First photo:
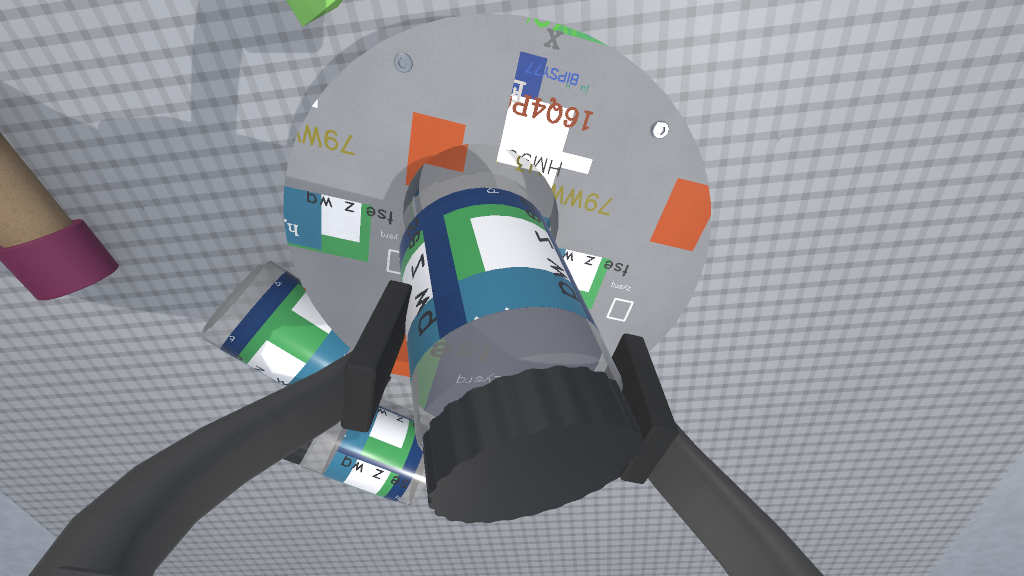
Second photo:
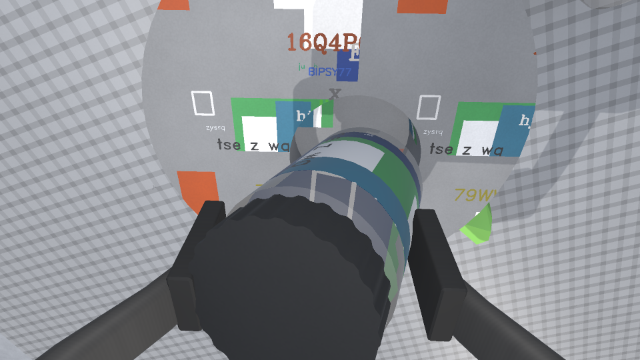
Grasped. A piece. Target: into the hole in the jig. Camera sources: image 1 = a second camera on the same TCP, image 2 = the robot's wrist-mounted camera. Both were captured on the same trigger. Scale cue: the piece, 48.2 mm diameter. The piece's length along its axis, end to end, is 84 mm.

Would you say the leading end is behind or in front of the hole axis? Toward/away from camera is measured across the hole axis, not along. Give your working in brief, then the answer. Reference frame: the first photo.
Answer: The first photo: leading end at (470, 232), hole at (480, 223)
The second photo: leading end at (362, 184), hole at (354, 159)
Let g be the gap along the axis, d the offset away from the first photo's camera, and s the offset to the right in the first photo
s ≈ -2.7 mm
In the first photo it looks 3.9 mm out along the axis: 0.4 g + 0.91 d + 0.02 s = 3.9
In the second photo it looks 10.7 mm out along the axis: 0.47 g - 0.87 d - 0.17 s = 10.7
Solving: g = 16.4 mm, d = -2.9 mm
Answer: in front

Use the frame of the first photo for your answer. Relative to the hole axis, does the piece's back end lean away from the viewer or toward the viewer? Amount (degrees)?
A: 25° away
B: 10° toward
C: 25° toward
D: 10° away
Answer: D

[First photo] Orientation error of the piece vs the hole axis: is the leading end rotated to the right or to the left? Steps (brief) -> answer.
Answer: Leading end at (470, 232)
50 mm back along its center line: (503, 350)
If it were straight, that would be at (448, 319)
The difference has a component of 62.3 px to the right
At about 4.01 px/mm, that's 62.3 / 4.01 = 15.5 mm
Its back end leans asin(15.5 / 50) = 18° that way, so its leading end points to the left
Answer: left
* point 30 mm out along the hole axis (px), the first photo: (472, 261)
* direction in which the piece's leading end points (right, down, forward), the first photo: [-0.24, -0.70, 0.68]
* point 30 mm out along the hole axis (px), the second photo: (359, 195)
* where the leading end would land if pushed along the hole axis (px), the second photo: (360, 165)
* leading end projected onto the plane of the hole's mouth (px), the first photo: (475, 214)

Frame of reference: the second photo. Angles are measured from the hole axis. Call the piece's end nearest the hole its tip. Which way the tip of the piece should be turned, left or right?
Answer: It should be turned to the left.

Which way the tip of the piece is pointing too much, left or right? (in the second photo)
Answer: It points too much to the right.
